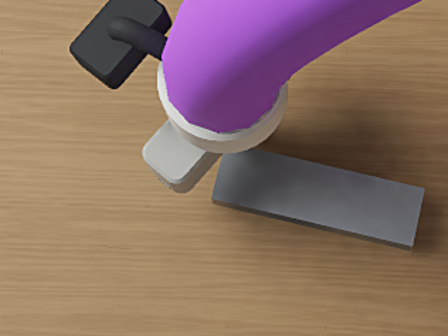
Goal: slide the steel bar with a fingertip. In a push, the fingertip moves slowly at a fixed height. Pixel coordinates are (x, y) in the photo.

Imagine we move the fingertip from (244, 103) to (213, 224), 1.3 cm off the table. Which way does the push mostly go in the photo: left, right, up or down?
down

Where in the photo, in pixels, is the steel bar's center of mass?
(317, 196)

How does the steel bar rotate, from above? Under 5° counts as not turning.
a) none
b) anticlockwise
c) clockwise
b
